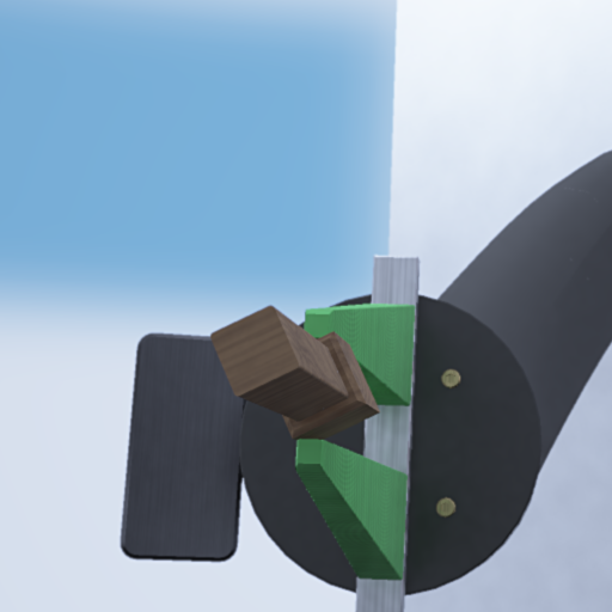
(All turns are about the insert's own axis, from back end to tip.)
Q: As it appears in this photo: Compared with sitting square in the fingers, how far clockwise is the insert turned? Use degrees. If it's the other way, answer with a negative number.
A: -27.1
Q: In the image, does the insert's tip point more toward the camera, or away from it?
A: Toward
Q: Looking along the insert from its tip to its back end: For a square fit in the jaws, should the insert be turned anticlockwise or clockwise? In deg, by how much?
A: 27.1° clockwise
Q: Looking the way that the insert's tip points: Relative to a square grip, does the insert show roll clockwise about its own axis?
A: Yes
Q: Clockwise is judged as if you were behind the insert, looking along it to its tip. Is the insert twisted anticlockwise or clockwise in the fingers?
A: Clockwise
